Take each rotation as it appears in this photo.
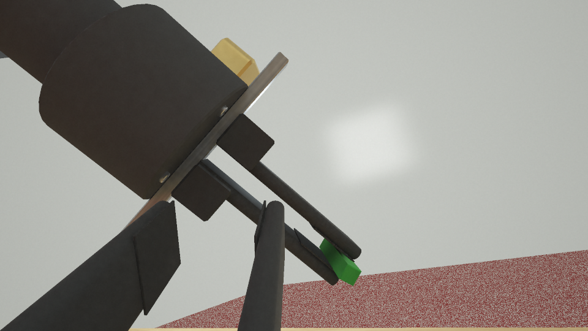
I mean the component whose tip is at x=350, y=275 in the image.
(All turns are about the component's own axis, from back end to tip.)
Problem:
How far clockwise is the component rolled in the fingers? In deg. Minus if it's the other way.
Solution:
-11
